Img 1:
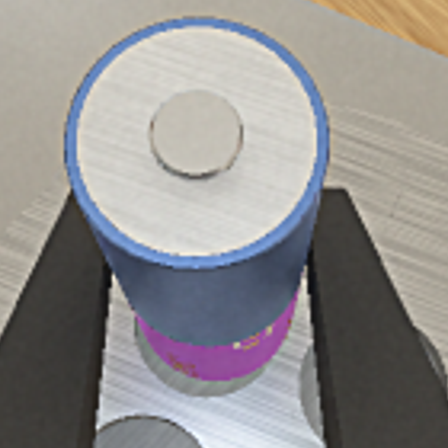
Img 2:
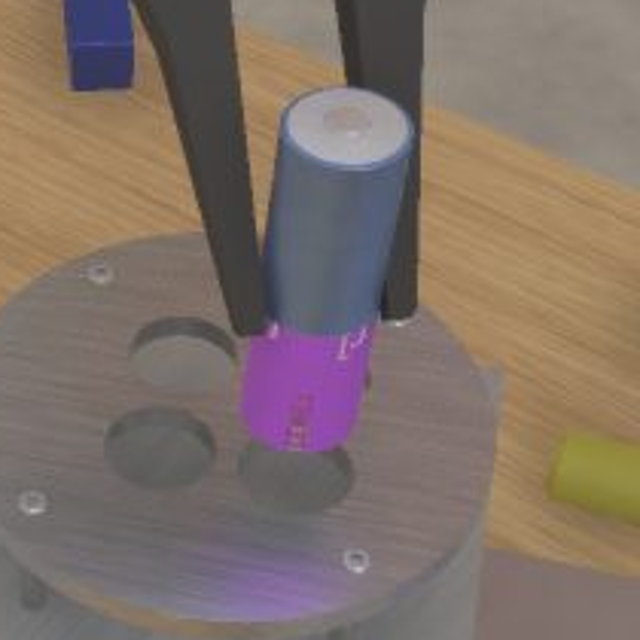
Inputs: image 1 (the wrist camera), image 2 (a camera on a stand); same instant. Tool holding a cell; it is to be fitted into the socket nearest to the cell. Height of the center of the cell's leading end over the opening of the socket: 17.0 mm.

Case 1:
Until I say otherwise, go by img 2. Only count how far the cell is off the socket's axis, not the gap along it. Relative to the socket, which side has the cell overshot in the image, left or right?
Left
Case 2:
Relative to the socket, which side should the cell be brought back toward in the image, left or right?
Right
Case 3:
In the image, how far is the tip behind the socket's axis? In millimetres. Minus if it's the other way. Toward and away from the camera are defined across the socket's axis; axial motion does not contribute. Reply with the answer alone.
-0.4
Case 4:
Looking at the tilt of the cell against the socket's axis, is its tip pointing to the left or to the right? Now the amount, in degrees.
Left, 1.5°
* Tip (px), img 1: (216, 300)
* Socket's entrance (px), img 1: (207, 321)
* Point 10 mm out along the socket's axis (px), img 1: (207, 309)
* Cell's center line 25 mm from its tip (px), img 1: (211, 260)
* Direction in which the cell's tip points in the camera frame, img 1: [0.02, 0.37, 0.93]
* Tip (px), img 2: (297, 412)
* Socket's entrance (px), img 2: (295, 470)
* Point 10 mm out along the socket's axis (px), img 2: (300, 436)
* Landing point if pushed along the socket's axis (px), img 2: (289, 471)
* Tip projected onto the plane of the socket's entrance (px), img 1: (215, 321)
